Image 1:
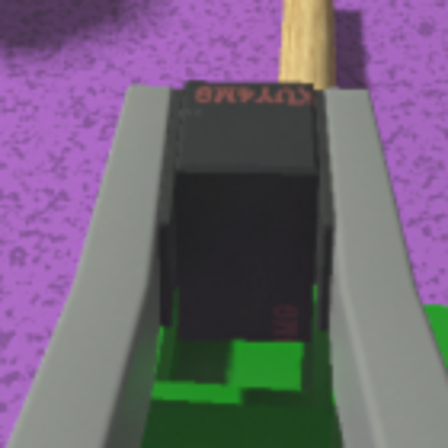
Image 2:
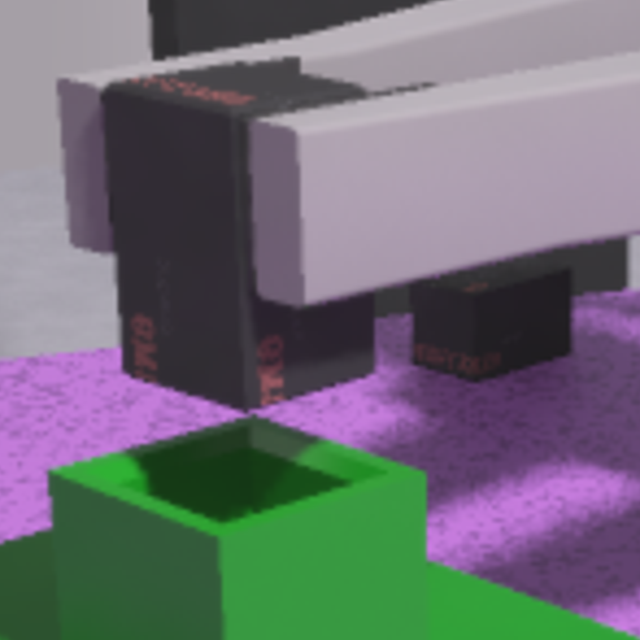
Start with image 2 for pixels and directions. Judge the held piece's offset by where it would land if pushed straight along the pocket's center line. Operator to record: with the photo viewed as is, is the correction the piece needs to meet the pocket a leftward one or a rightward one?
Leftward

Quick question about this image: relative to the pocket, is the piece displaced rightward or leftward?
It's displaced rightward.

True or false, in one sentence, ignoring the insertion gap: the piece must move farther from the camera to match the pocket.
False, it must not move farther from the camera.

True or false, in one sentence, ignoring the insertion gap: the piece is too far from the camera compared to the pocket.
True, it is too far from the camera.
